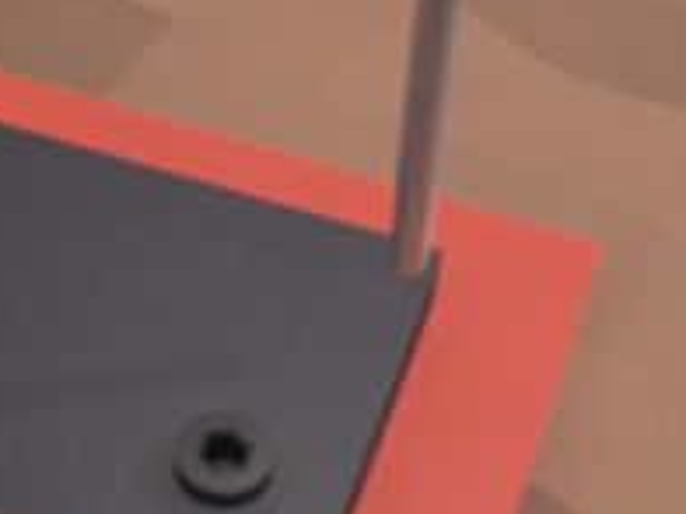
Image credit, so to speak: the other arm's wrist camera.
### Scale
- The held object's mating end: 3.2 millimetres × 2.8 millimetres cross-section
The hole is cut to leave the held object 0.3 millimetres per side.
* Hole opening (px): (224, 450)
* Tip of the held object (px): (406, 264)
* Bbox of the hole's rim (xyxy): [201, 432, 247, 469]
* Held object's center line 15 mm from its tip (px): (423, 121)
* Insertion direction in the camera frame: [-0.05, 0.54, 0.84]
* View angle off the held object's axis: 43.7°
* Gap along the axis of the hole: 0.7 cm
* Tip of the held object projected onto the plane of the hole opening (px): (395, 323)
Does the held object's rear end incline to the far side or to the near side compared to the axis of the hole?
Far side
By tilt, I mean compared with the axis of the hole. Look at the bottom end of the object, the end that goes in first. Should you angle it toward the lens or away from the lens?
away
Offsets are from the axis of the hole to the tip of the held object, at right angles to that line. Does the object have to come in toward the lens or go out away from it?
in
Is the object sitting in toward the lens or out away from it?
out
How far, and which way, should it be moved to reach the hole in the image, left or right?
12 mm left
